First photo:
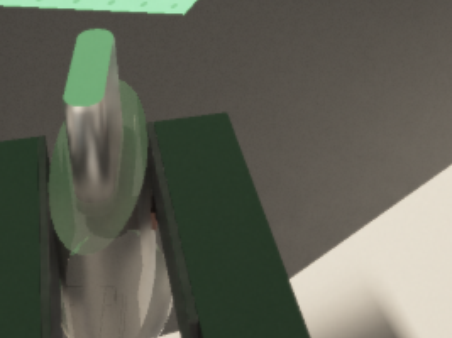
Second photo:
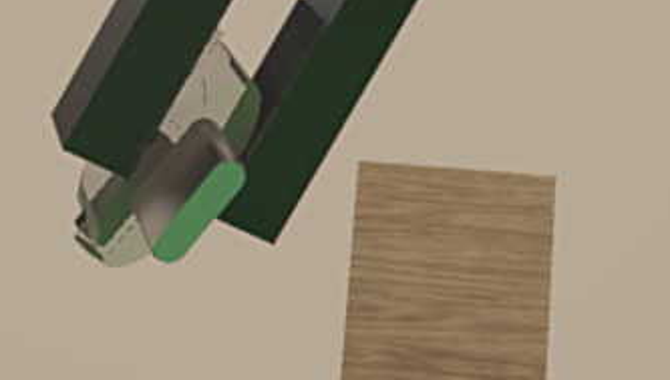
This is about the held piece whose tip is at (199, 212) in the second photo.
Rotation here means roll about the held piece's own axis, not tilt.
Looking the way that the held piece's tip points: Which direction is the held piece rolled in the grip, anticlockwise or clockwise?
anticlockwise
